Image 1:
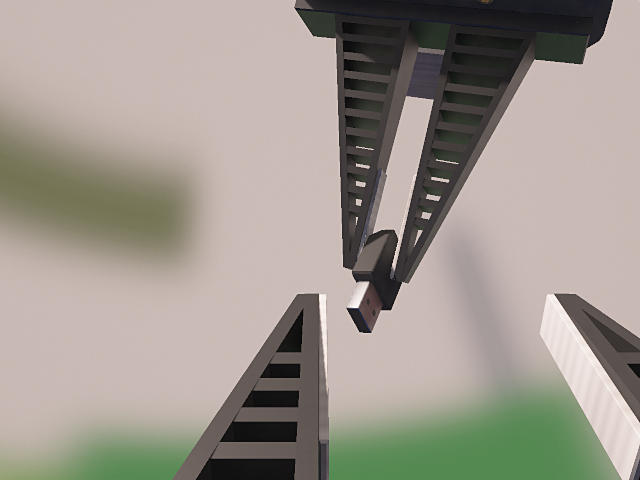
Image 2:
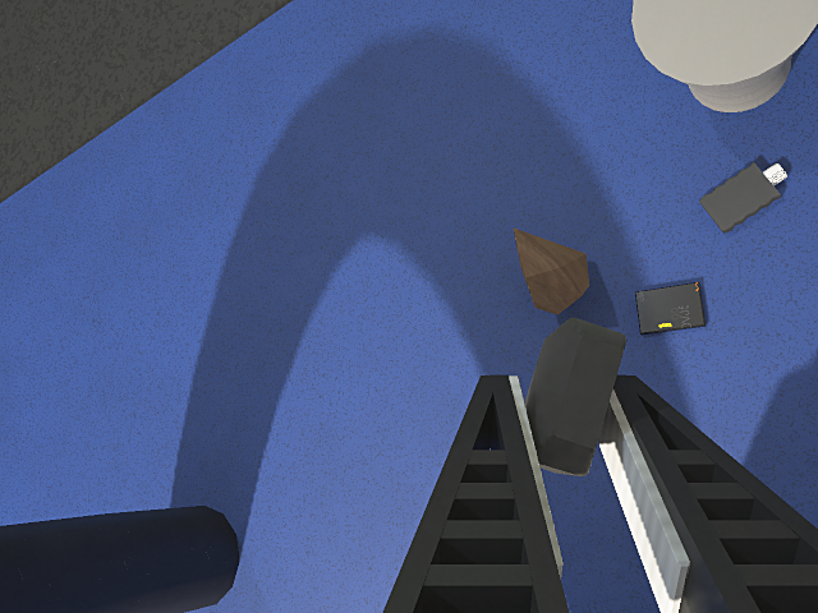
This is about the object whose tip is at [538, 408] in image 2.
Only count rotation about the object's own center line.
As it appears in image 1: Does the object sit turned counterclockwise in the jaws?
yes

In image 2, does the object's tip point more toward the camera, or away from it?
away

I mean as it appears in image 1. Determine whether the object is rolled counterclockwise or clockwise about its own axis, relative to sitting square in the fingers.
counterclockwise

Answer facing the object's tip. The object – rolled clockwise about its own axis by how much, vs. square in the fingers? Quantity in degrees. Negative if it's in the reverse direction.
-19
